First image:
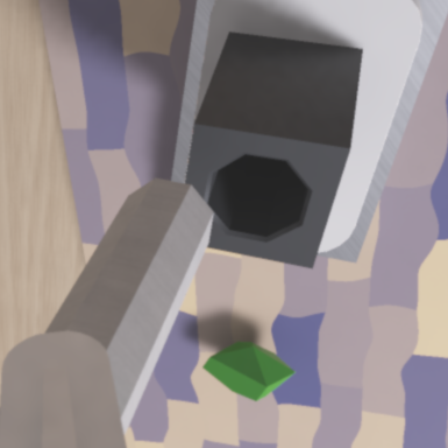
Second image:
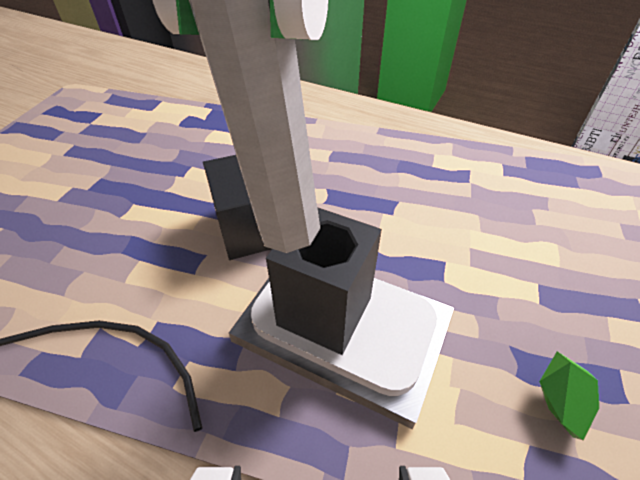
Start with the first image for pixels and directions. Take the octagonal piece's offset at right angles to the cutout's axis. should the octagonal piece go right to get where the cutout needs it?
yes
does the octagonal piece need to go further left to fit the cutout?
no
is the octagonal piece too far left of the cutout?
yes
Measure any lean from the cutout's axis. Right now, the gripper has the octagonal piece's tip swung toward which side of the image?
Right
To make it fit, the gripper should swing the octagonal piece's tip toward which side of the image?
Left
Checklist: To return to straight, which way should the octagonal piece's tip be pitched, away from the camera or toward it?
The tip should be pitched 4° toward the camera.
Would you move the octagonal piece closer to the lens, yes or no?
No
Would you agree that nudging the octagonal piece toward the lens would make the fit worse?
Yes
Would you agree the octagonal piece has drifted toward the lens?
Yes
